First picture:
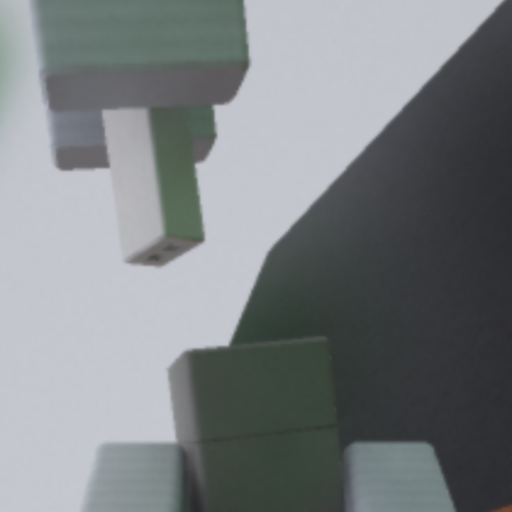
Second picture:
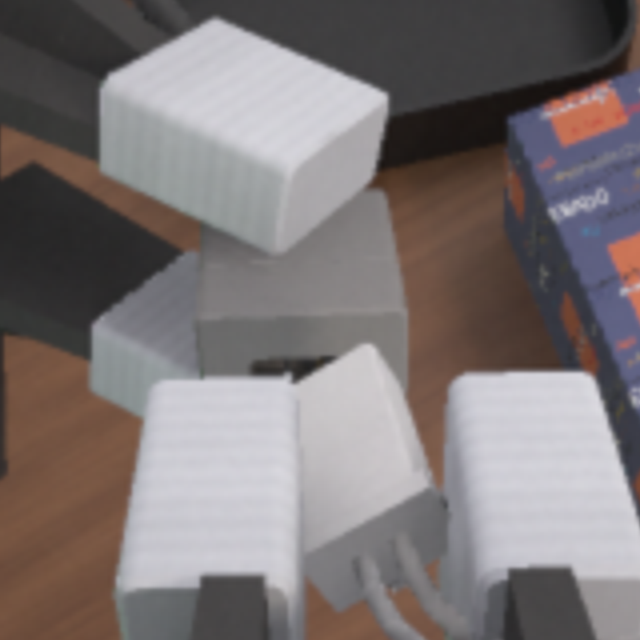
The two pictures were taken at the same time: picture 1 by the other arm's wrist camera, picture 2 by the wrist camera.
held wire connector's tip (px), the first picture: [163, 253]
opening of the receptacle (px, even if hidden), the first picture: [241, 352]
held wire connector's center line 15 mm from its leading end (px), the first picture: [144, 114]
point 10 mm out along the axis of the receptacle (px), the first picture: [230, 258]
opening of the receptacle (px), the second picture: [304, 386]
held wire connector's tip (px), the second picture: [337, 391]
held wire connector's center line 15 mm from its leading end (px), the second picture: [370, 507]
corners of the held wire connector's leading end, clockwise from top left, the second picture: [271, 396], [369, 338], [402, 387], [306, 442]
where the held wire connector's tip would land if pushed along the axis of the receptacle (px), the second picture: [330, 316]
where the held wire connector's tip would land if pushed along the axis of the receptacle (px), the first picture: [176, 360]
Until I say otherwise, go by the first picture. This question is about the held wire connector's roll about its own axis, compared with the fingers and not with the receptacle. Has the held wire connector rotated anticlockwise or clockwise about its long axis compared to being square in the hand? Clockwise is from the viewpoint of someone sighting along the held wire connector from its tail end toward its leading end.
anticlockwise
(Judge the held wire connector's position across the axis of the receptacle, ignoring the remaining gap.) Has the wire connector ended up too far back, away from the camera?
Yes
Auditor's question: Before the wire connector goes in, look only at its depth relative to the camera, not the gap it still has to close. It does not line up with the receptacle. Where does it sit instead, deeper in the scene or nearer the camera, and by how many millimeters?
Deeper in the scene, 1 mm
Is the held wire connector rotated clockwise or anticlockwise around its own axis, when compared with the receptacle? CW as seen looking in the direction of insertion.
anticlockwise
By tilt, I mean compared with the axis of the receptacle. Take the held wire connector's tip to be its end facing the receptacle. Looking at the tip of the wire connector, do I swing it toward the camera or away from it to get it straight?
Away
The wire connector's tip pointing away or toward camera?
toward
